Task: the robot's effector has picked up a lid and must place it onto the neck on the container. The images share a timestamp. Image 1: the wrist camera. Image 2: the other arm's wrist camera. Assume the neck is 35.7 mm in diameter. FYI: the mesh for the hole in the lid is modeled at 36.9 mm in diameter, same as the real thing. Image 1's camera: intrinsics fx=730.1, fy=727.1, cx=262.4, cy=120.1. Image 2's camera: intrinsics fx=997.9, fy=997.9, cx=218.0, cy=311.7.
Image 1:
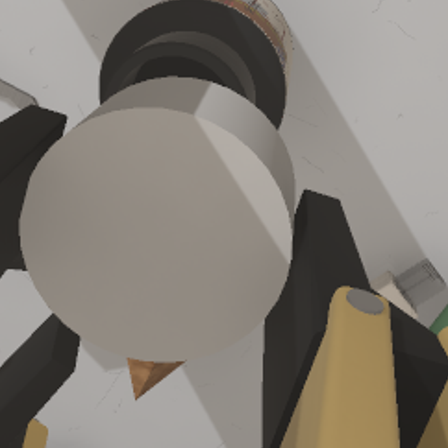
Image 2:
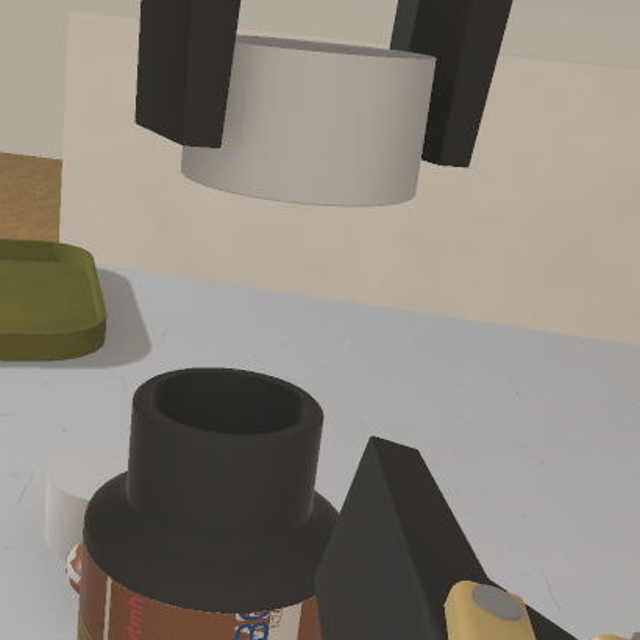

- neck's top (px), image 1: [174, 116]
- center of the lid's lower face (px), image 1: [181, 188]
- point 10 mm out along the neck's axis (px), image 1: [166, 127]
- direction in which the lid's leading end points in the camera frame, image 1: [0.06, -0.25, 0.97]
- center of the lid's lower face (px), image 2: [297, 181]
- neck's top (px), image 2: [228, 401]
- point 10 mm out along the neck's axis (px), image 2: [233, 350]
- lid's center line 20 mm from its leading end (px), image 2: [310, 65]
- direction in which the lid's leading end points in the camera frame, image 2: [-0.09, 0.95, 0.30]
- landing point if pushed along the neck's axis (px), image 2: [272, 396]
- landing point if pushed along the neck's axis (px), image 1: [211, 128]
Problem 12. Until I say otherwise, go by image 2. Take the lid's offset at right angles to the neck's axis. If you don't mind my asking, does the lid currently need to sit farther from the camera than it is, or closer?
closer
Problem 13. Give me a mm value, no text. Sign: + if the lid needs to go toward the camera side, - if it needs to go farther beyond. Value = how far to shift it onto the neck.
4.4
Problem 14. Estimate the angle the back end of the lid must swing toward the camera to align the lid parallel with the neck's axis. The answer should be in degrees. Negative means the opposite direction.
0
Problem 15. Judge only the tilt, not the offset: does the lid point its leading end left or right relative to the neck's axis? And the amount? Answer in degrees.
0°
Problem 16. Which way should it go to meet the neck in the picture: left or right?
Left
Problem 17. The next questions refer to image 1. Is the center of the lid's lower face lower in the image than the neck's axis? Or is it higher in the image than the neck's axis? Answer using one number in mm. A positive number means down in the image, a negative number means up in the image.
2.8
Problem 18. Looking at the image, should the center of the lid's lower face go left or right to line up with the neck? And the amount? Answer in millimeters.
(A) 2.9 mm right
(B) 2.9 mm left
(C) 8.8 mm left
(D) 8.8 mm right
C
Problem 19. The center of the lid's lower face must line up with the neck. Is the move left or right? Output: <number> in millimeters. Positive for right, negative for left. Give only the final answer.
-8.8
